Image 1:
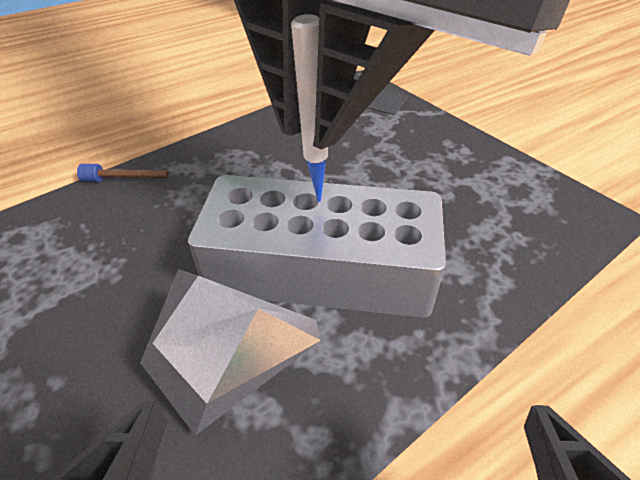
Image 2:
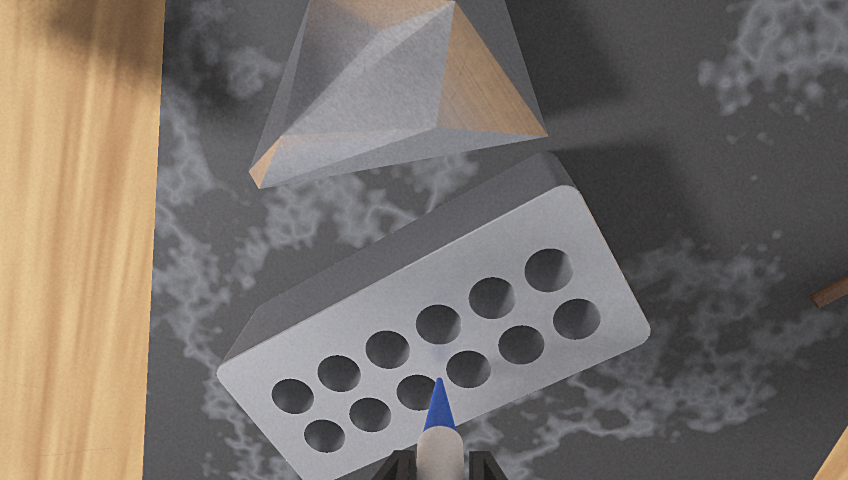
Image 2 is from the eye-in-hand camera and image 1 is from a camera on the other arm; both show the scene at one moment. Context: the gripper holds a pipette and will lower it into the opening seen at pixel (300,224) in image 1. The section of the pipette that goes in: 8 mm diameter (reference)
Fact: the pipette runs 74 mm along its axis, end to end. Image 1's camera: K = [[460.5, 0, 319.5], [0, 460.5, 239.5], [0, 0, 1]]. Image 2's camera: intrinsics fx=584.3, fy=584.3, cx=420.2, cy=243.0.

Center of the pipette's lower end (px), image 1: (319, 200)
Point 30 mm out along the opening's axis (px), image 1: (296, 166)
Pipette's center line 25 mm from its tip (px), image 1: (315, 151)
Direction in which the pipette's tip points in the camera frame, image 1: [0.05, 0.70, 0.72]
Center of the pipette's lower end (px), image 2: (439, 380)
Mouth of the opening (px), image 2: (438, 324)
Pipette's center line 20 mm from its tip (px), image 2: (439, 433)
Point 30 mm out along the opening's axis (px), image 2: (434, 402)
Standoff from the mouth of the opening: 4.1 mm
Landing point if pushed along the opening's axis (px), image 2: (439, 370)
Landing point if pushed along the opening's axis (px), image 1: (319, 207)
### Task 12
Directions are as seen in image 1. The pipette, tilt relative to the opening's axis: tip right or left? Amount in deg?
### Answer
2° right
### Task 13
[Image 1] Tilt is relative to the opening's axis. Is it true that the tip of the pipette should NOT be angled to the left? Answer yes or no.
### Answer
no
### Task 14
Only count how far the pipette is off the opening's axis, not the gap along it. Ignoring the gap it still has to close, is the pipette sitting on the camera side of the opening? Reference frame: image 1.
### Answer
No
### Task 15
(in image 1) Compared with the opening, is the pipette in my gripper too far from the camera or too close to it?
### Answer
It's too far from the camera.
